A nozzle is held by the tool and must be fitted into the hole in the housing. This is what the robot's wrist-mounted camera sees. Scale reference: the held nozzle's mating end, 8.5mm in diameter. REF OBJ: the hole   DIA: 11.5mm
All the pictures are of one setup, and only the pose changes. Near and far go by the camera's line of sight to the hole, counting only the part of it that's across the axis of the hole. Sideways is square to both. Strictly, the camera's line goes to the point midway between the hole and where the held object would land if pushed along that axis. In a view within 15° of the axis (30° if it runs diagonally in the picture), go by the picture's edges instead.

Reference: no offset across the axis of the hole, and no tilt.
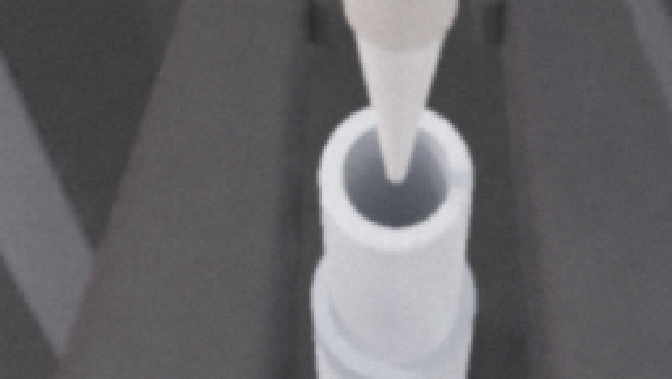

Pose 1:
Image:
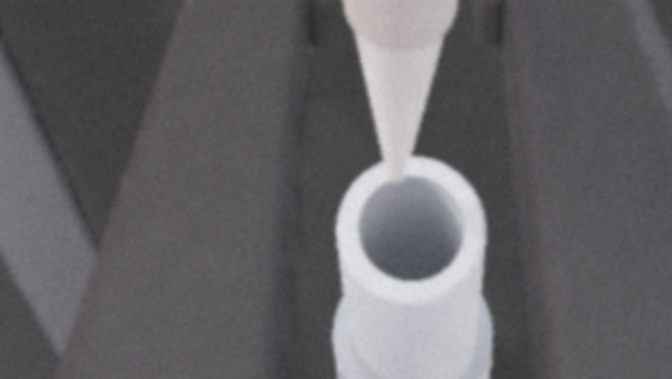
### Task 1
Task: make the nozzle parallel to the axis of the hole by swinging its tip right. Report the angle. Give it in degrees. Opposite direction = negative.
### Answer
1.0
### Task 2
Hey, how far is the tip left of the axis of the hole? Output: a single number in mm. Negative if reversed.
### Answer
1.4
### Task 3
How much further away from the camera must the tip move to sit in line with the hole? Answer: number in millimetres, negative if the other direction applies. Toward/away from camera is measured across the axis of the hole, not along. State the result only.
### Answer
-2.8
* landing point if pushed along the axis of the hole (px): (397, 202)

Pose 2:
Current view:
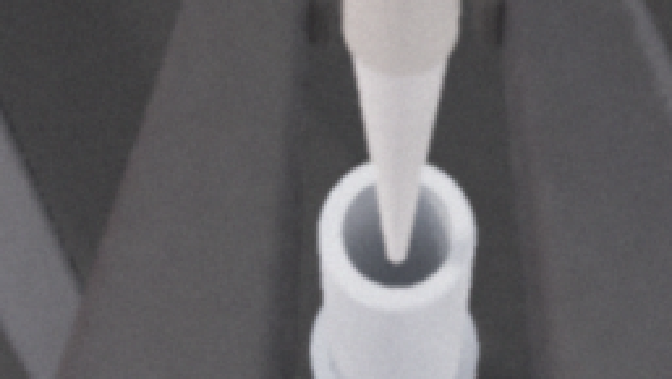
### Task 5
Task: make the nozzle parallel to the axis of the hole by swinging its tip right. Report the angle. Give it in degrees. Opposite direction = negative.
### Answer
-0.2
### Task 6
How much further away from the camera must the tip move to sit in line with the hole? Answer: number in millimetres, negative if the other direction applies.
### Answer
2.3
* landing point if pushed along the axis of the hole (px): (396, 254)

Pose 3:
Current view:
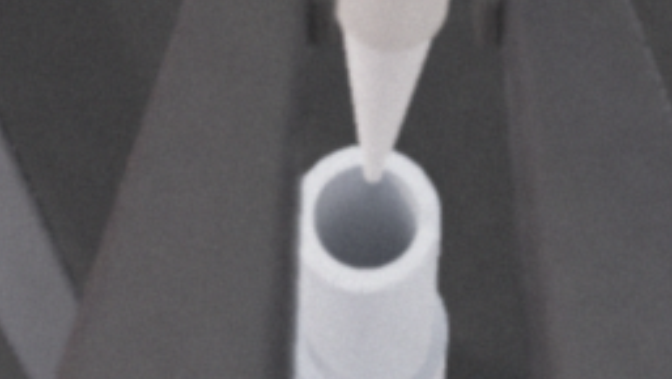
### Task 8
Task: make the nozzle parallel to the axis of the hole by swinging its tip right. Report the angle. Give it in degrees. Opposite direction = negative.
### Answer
2.0
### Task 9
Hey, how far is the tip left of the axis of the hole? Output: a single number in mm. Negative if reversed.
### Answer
-0.8
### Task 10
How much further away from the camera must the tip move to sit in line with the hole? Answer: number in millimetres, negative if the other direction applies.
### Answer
-1.5
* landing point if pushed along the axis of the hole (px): (373, 202)

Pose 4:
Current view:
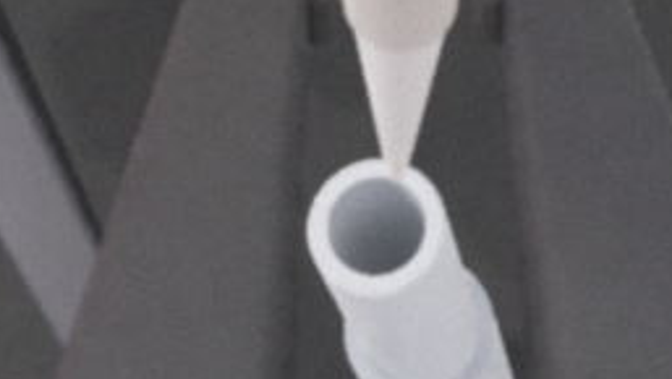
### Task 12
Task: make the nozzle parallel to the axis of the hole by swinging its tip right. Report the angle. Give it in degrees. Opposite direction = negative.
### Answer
6.8
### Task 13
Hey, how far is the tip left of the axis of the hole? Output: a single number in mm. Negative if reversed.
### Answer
-4.0
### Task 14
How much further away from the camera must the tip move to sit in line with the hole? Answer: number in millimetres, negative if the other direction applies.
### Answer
4.0
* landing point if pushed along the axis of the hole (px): (422, 244)

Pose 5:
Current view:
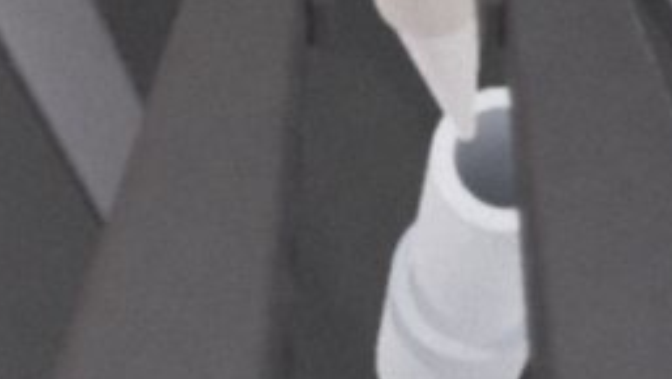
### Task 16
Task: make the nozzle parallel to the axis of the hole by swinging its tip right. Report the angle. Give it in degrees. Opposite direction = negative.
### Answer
-7.4
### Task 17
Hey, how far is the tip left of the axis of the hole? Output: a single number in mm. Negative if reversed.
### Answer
4.7
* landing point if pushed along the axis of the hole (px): (461, 151)

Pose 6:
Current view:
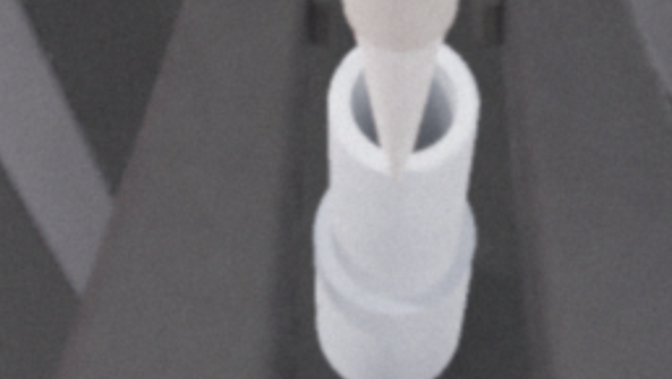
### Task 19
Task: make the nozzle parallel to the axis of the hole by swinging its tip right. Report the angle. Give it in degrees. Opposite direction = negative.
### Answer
-0.8
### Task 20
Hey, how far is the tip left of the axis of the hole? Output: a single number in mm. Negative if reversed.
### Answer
0.3
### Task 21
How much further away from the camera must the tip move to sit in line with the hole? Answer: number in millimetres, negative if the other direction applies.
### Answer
8.1
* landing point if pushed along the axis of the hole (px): (396, 176)

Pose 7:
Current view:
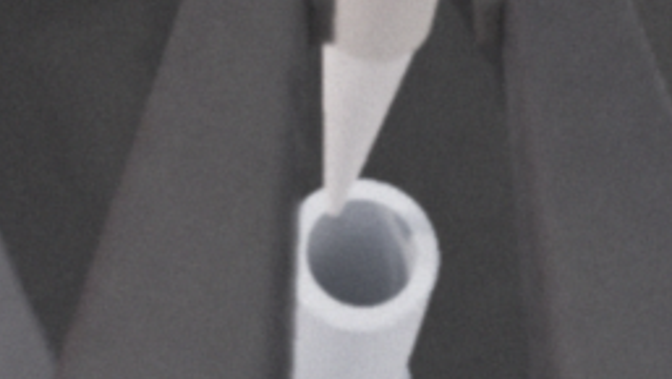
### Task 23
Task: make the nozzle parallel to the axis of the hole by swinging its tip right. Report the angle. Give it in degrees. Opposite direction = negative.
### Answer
0.0
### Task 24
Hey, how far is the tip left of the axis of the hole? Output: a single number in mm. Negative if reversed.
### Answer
3.8
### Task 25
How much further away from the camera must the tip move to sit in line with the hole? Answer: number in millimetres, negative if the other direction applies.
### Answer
-3.1
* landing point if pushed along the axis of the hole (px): (332, 214)
